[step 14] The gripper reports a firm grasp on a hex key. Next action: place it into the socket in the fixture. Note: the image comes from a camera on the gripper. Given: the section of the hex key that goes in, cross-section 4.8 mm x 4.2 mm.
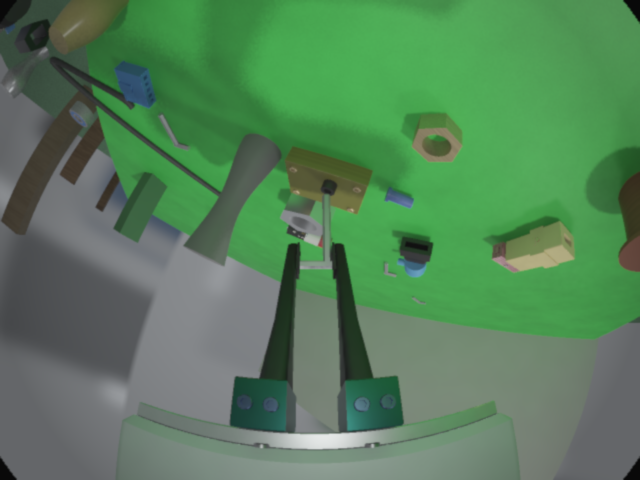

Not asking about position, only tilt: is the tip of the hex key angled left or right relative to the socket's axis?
Left
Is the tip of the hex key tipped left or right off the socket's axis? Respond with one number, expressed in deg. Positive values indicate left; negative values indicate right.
+21
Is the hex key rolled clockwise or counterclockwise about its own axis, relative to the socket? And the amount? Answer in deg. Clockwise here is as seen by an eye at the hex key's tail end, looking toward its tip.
Hard to tell from this view: probably between 38° clockwise and 19° counterclockwise. I'd look again from closer, or from another side.
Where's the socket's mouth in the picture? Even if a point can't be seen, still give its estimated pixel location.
[327, 191]
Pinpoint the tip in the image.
[326, 195]
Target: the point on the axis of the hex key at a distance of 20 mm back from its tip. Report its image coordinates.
[326, 227]
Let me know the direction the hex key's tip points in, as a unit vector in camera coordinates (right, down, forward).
[-0.01, -0.95, 0.30]
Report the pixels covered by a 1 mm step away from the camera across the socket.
0.8
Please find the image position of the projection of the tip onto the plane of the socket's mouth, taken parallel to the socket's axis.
[327, 191]
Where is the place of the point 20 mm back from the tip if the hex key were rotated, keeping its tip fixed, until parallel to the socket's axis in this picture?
[314, 225]
